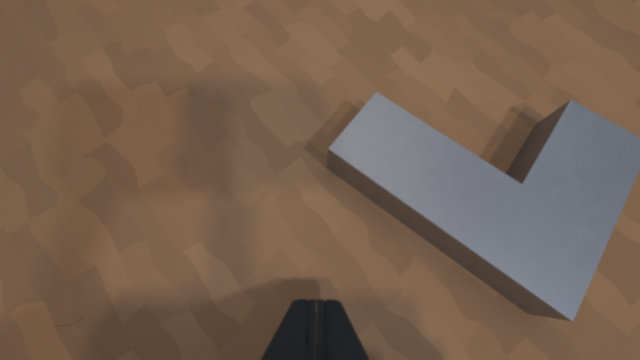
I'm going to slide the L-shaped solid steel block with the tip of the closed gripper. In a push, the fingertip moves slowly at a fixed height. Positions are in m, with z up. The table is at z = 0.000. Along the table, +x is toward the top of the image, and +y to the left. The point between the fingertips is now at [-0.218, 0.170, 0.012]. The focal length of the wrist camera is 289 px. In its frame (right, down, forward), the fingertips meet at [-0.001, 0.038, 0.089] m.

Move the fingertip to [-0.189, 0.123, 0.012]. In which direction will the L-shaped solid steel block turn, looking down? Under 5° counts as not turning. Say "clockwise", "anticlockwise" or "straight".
straight

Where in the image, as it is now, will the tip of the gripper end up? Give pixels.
[456, 209]

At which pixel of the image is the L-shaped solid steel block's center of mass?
[487, 190]
